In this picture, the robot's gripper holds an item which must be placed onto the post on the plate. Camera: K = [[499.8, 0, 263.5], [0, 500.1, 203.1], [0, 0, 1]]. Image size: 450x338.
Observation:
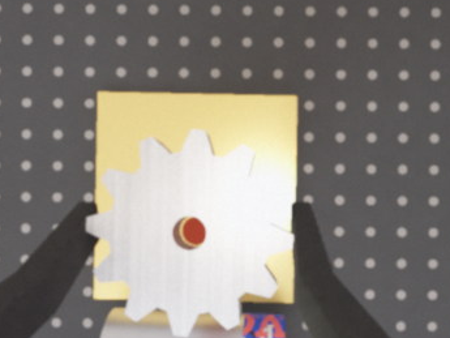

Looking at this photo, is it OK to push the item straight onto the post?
Yes. It's lined up and straight, so slide it straight on.
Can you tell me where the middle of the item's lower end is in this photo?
x=196, y=230
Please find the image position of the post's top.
x=196, y=230
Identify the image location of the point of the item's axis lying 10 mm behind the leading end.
x=190, y=232
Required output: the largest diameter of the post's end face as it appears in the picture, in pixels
29
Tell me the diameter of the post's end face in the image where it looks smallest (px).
28
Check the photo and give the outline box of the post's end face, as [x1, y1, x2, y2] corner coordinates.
[181, 216, 210, 245]
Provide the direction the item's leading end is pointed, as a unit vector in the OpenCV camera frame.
[0.00, -0.01, 1.00]
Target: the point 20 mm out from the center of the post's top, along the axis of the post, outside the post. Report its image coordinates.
x=183, y=236
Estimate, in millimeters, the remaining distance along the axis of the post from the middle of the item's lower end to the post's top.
Hard to tell from nearly end-on: roughly 0 to 2 mm. A look from the side would help.
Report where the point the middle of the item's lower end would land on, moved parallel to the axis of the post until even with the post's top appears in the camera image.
x=196, y=230
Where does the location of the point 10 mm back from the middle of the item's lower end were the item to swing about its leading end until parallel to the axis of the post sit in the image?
x=190, y=232
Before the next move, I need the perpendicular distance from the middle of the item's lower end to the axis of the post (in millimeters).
0.2
